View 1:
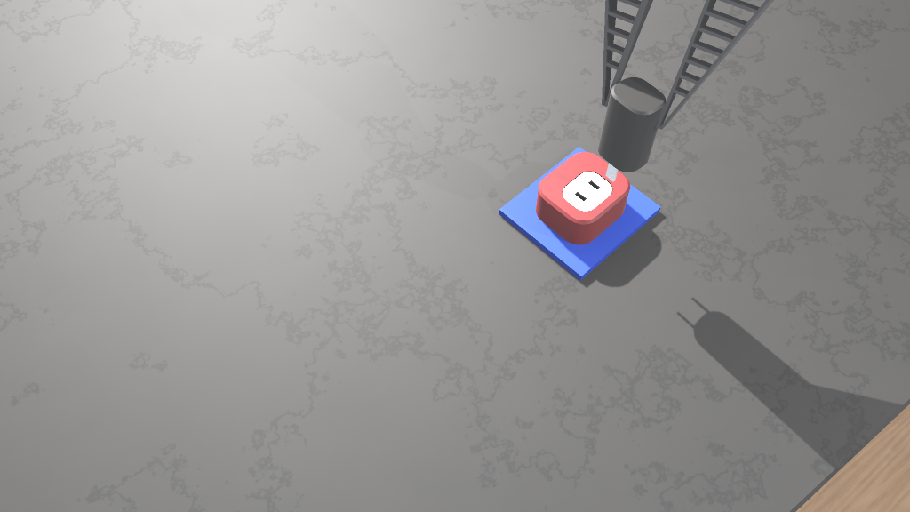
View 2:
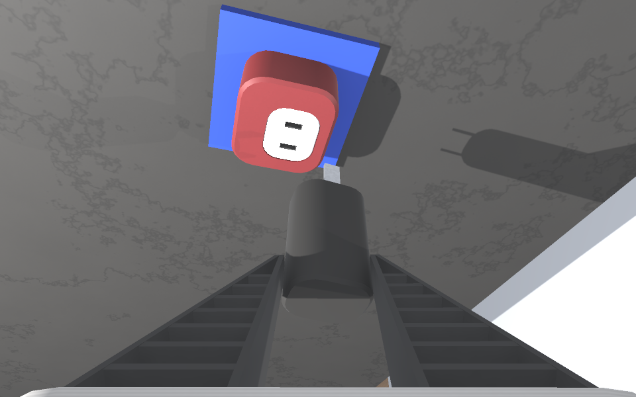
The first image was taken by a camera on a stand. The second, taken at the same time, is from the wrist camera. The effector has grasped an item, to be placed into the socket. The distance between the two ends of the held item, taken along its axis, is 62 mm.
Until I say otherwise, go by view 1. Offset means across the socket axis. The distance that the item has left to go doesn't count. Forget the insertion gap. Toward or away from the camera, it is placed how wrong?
Too much toward the camera
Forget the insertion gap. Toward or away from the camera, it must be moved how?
Away from the camera
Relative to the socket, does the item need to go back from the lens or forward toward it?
Back from the lens, 4.6 mm.
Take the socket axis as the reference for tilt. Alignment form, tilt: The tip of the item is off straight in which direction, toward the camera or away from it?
The tip is off straight by 4° toward the camera.
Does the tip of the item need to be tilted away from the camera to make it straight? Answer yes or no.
yes
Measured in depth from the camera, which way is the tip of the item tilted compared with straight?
Toward the camera
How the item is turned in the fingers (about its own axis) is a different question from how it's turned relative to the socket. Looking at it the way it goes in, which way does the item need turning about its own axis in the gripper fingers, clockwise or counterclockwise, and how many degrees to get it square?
20° counterclockwise
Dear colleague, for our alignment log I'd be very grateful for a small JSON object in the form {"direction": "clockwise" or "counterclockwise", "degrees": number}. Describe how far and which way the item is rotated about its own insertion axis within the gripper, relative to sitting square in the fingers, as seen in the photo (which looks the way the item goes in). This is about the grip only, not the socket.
{"direction": "clockwise", "degrees": 20}
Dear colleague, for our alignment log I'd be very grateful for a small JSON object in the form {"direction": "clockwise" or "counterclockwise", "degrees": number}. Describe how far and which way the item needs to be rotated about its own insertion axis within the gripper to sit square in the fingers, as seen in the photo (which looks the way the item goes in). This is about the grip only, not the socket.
{"direction": "counterclockwise", "degrees": 20}
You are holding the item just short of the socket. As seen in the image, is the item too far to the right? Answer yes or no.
Yes
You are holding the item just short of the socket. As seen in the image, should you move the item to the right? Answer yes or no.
No
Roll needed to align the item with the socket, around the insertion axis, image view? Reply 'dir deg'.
ccw 5
